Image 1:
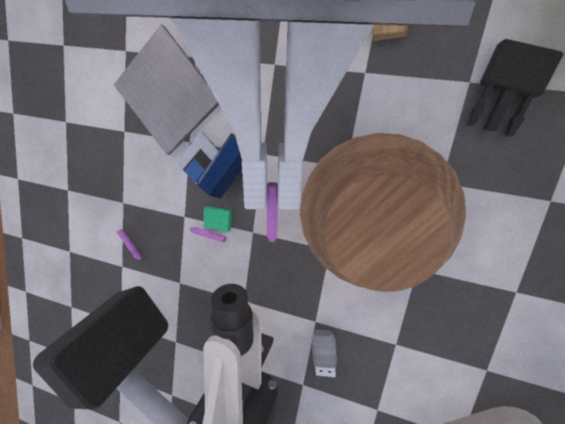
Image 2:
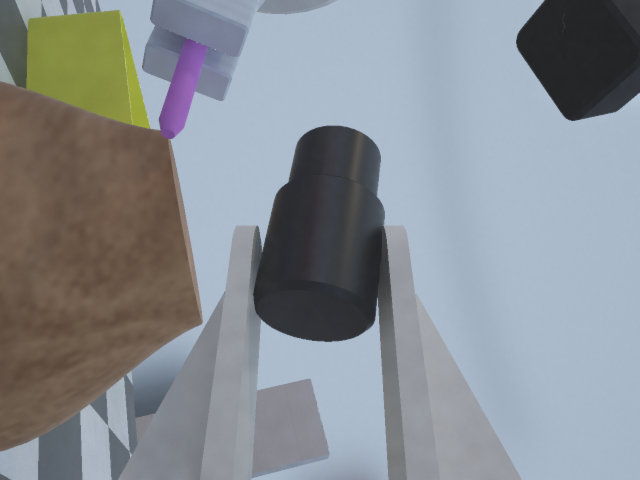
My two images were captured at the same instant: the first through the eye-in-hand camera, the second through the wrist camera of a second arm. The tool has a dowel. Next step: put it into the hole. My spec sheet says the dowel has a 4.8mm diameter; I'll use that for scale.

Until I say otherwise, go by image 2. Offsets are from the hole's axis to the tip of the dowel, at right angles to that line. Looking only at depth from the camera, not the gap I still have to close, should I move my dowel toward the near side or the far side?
Toward the near side.
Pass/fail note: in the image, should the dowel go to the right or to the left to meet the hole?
To the right
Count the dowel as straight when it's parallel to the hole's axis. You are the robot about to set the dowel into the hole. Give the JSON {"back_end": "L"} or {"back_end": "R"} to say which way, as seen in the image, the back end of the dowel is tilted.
{"back_end": "L"}
